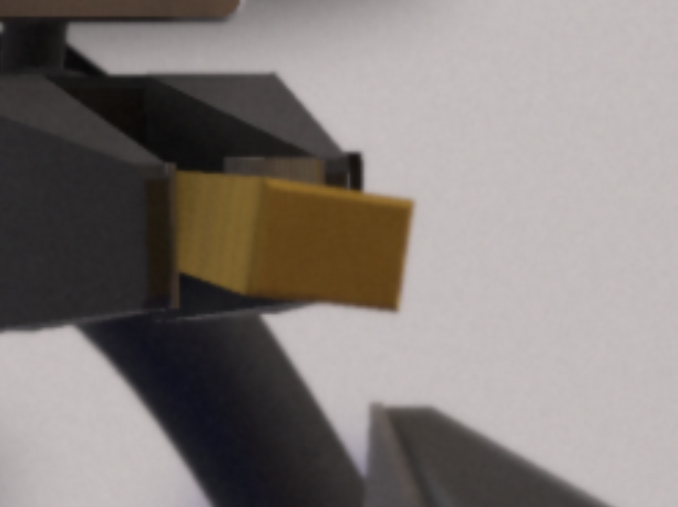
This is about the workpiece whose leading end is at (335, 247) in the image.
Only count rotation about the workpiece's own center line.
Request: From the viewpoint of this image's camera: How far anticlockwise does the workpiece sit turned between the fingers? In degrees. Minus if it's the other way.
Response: -10

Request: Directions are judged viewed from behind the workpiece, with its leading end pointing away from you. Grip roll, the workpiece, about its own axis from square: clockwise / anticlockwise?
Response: Anticlockwise
